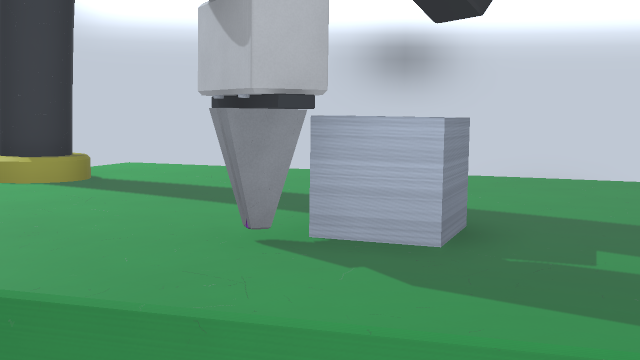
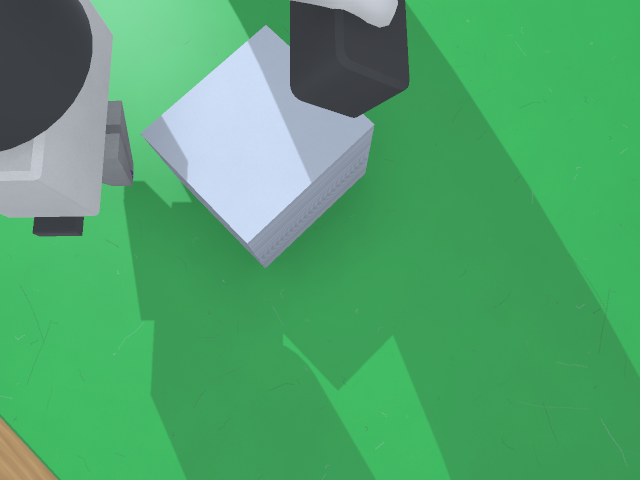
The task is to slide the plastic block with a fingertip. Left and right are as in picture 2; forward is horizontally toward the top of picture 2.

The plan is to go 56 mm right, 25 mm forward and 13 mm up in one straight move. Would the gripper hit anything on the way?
Yes
